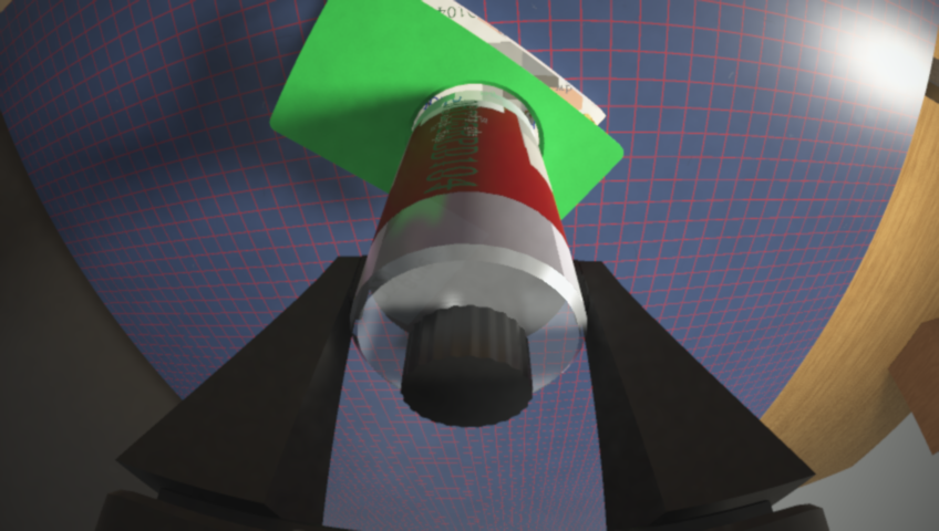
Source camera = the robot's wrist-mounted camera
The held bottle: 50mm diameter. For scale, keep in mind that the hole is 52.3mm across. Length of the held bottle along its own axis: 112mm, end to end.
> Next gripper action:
It's lined up and straight, so guide it straight in.
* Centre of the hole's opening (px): (474, 147)
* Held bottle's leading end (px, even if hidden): (472, 148)
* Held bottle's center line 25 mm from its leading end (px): (472, 177)
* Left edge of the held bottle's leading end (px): (415, 148)
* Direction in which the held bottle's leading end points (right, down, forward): [0.02, -0.63, 0.77]
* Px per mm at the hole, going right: 2.5
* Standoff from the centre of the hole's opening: 1 mm
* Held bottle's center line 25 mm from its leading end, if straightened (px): (472, 177)
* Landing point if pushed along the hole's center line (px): (472, 147)
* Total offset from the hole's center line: 1 mm
